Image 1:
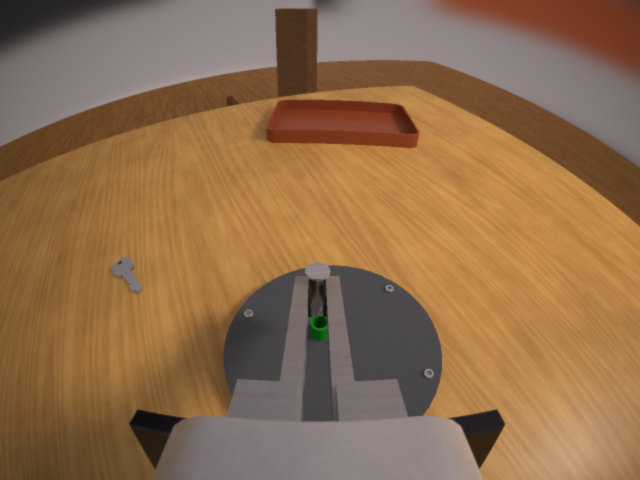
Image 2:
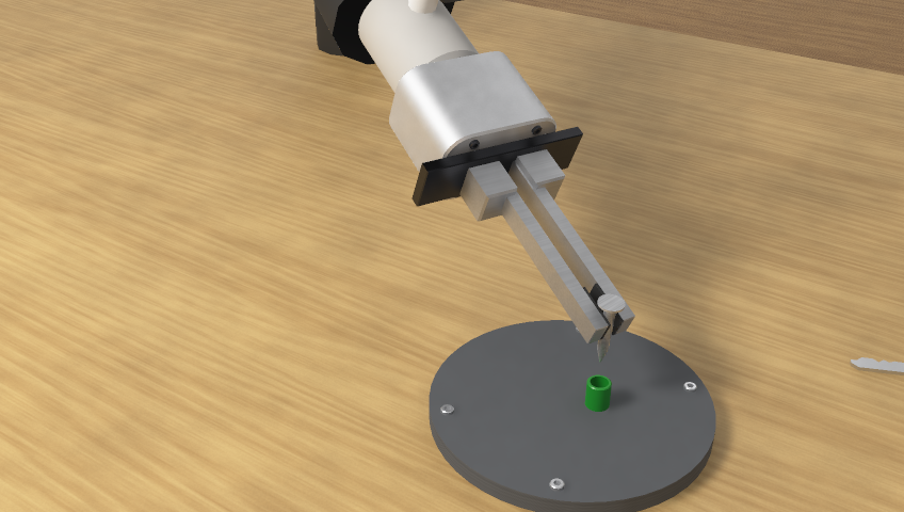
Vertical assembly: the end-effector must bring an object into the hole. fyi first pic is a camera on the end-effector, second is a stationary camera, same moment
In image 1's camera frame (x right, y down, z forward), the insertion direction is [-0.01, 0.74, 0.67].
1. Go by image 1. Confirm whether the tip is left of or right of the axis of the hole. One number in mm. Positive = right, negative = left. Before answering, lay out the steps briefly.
Tip at [316, 317], hole at [319, 322]
Gap along the axis ≈ 8.5 mm
Pushed straight in, it lands at [316, 326]
Its miss has a component of 3.2 px left
Scale that way ≈ 1.83 px/mm
Offset = 3.2 / 1.83 = 1.7 mm
=> -1.7
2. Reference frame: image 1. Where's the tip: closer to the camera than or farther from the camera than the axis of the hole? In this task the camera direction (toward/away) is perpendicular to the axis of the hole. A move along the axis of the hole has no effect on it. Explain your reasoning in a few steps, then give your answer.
Image 1: tip at [316, 317], hole at [319, 322]
Image 2: tip at [600, 361], hole at [599, 382]
Let g be the gap along the axis, d the offset away from image 1's camera, and s the offset to the right in image 1
s ≈ -1.8 mm
In image 1 it looks 2.2 mm out along the axis: 0.55 g + 0.84 d + 0.01 s = 2.2
In image 2 it looks 8.8 mm out along the axis: 0.8 g - 0.46 d - 0.39 s = 8.8
Solving: g = 8.5 mm, d = -2.9 mm
=> closer
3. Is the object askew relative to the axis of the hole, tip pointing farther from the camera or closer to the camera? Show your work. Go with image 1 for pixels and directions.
Tip at [316, 317]
30 mm back along its center line: [317, 275]
If it were straight, that would be at [316, 280]
The difference has a component of 5.5 px farther from the camera
At about 1.65 px/mm, that's 5.5 / 1.65 = 3.3 mm
Its rear end leans asin(3.3 / 30) = 6° that way, so its tip points closer to the camera
=> closer
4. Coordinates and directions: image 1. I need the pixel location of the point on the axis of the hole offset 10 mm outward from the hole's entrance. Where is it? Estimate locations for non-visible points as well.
[320, 311]
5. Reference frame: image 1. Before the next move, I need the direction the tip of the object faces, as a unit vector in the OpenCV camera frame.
[-0.02, 0.81, 0.59]
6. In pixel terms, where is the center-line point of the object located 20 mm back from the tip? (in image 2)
[606, 326]
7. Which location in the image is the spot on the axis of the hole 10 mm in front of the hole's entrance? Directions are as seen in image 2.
[601, 363]
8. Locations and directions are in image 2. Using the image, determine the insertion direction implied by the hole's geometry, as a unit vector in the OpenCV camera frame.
[0.00, 0.86, 0.50]
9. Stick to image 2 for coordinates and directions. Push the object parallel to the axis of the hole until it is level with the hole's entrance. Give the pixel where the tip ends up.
[598, 377]
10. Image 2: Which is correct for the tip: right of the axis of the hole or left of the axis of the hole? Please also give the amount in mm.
0.6 mm left
